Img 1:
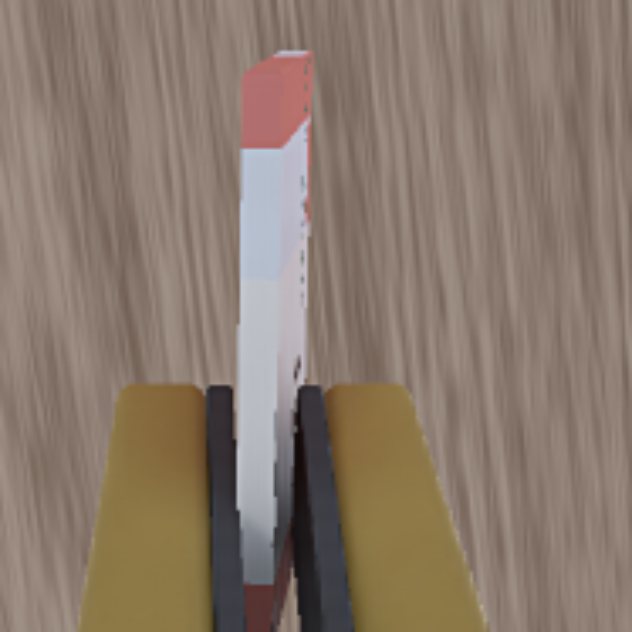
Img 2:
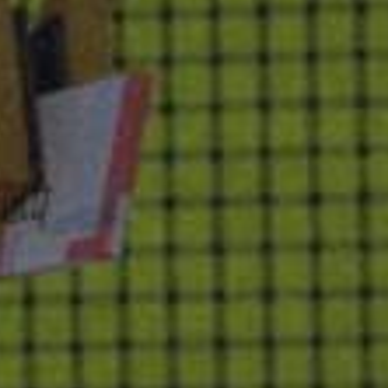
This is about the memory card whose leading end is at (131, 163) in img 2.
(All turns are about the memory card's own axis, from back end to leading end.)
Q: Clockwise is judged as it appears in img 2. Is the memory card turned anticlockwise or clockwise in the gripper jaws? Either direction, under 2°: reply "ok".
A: clockwise
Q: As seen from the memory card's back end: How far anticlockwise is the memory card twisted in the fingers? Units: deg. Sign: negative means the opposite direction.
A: 8
